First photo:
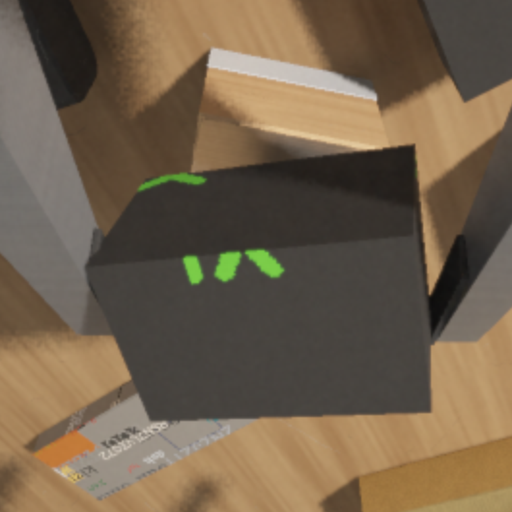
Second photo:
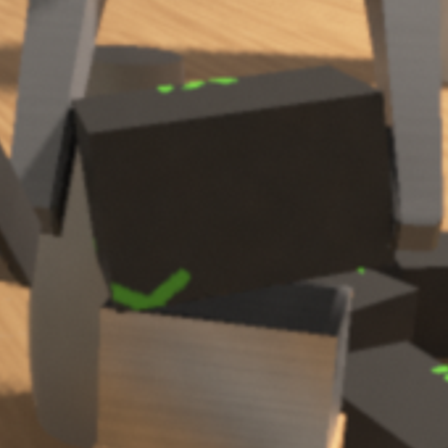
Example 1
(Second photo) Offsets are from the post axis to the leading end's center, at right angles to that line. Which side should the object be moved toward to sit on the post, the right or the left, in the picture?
left

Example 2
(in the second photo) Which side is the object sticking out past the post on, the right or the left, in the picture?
right

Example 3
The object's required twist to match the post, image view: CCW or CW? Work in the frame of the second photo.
CW

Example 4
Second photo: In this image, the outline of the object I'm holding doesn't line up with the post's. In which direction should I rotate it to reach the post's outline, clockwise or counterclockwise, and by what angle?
Clockwise, 23°.

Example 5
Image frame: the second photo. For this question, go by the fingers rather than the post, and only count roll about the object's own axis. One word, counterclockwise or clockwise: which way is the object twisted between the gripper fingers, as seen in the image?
counterclockwise

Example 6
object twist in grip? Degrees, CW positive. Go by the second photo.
-13°

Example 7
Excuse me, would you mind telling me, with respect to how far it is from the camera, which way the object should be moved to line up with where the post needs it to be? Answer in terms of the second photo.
Nearer the camera

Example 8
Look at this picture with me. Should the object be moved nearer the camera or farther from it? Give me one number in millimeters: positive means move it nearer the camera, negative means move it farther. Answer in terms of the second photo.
+4.4 mm

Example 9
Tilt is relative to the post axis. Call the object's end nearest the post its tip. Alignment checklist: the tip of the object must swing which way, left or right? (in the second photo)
left
